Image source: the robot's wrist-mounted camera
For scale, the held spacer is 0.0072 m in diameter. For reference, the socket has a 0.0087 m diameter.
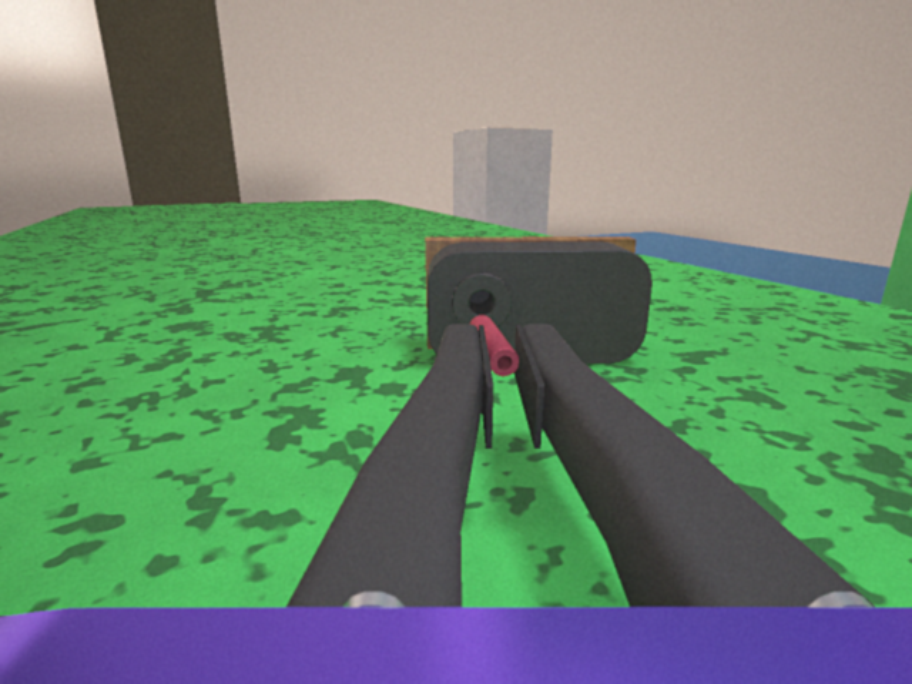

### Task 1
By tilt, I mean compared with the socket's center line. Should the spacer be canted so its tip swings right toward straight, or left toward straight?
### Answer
Right
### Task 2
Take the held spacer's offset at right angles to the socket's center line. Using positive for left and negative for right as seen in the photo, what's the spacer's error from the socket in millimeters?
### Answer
+3 mm
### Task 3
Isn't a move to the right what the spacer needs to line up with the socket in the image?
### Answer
Yes
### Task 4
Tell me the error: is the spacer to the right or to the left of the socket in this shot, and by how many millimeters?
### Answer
To the left, 3 millimeters
